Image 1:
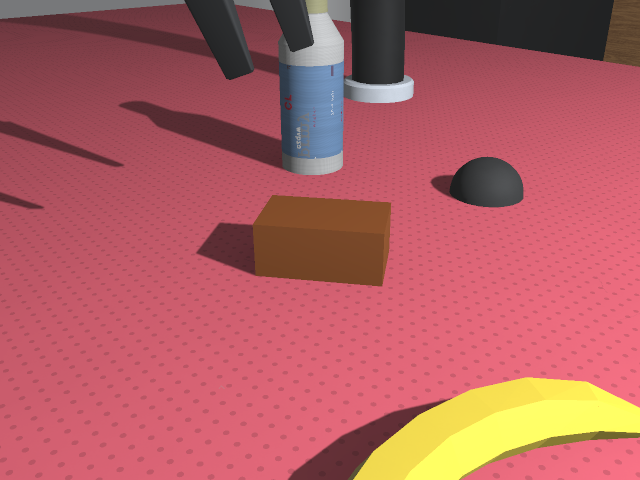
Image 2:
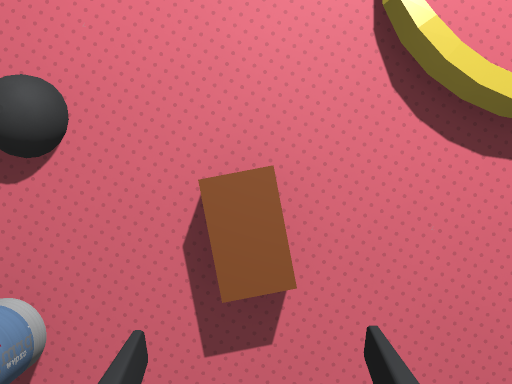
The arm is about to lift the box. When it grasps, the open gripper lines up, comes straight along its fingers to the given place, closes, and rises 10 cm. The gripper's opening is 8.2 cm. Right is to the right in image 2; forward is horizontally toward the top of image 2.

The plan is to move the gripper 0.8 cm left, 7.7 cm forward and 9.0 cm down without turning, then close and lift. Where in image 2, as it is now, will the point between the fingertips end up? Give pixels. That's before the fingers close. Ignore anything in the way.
[242, 156]

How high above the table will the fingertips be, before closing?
3.7 cm

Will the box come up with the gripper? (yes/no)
no

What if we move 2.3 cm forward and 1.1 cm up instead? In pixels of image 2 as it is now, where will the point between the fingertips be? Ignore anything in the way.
[256, 289]

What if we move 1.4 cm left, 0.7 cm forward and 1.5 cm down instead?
[222, 310]
